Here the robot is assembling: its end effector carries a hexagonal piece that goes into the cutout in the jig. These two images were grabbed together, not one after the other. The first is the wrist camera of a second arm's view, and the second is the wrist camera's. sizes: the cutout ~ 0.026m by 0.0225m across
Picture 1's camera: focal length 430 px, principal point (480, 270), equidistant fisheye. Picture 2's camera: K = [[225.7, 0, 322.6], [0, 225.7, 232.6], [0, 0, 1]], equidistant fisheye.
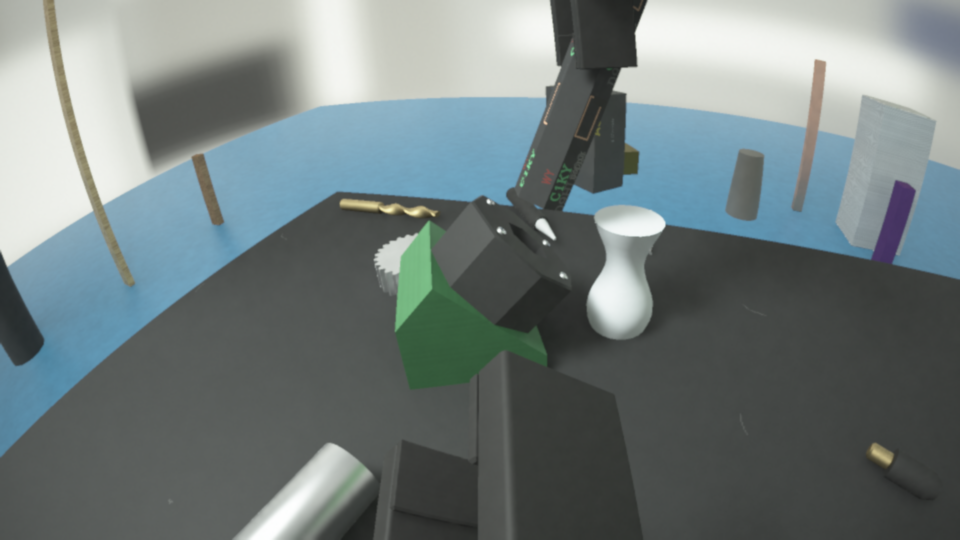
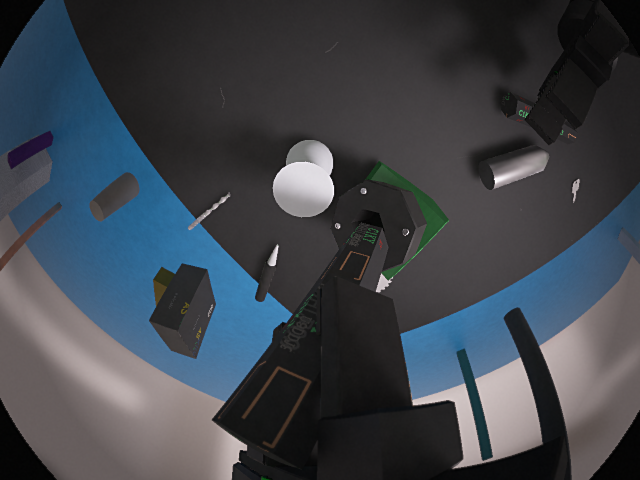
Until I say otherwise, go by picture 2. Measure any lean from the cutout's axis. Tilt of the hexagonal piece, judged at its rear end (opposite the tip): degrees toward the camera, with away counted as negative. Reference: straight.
9°
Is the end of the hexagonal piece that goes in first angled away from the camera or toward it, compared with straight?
away
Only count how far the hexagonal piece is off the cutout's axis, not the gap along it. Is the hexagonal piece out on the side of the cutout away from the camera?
No
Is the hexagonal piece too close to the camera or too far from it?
Too close
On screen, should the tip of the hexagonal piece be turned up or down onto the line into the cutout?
down
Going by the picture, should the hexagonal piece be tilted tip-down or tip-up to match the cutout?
tip-down
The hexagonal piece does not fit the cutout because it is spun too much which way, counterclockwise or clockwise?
clockwise
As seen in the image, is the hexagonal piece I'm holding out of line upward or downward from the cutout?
downward
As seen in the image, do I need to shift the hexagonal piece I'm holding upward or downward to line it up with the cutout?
upward
